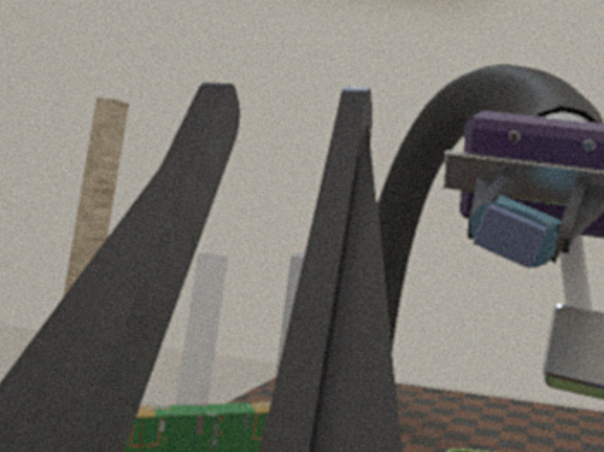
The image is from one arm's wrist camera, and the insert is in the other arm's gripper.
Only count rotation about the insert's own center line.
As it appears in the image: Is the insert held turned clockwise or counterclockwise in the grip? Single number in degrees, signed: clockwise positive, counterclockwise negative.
15

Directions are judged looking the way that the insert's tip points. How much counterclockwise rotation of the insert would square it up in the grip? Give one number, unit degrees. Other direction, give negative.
-15
